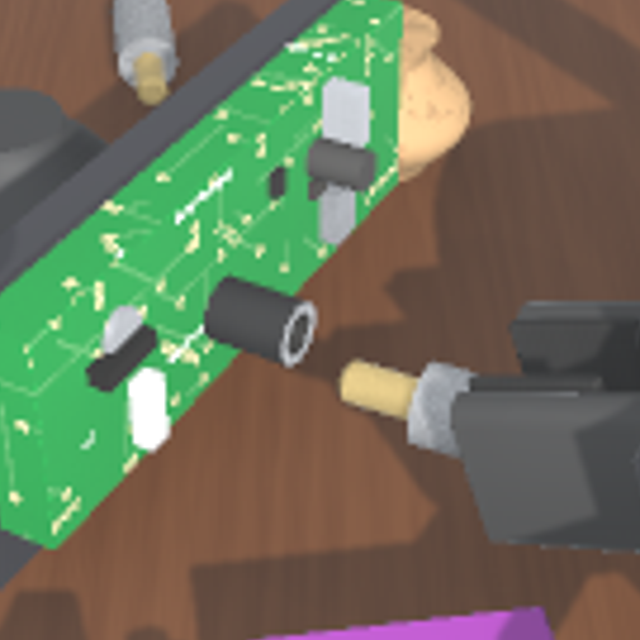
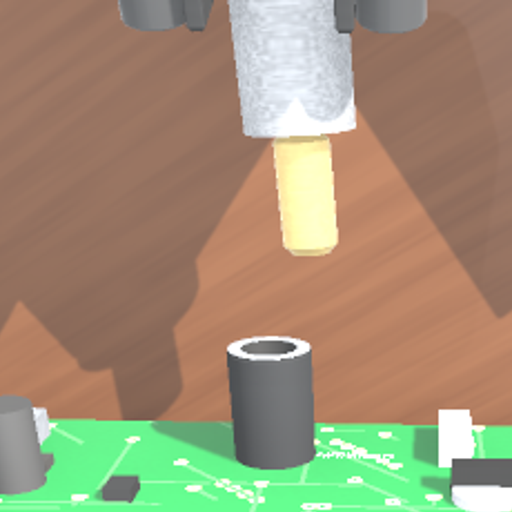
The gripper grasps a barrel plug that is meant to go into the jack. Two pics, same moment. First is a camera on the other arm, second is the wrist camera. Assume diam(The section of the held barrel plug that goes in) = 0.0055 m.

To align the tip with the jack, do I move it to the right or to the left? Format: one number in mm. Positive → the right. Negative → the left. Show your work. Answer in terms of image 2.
Tip at [311, 252], jack at [269, 347]
Gap along the axis ≈ 9.6 mm
Pushed straight in, it lands at [315, 347]
Its miss has a component of 46.3 px to the right
Scale that way ≈ 9.36 px/mm
Offset = 46.3 / 9.36 = 4.9 mm
Answer: -4.9
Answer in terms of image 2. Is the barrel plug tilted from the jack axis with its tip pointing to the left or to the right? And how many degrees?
3° right
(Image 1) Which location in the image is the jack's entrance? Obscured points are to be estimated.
[298, 334]
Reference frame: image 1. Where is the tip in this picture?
[344, 378]
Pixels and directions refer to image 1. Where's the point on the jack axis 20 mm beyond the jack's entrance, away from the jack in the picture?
[434, 380]
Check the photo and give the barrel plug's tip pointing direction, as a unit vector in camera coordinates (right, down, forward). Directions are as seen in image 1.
[-0.91, -0.26, 0.33]
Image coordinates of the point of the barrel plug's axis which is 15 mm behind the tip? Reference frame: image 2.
[295, 82]
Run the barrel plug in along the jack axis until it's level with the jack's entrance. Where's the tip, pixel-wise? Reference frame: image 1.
[280, 356]
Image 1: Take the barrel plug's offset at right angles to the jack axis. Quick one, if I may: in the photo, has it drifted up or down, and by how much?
Down, 3.5 mm
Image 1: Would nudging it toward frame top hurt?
No
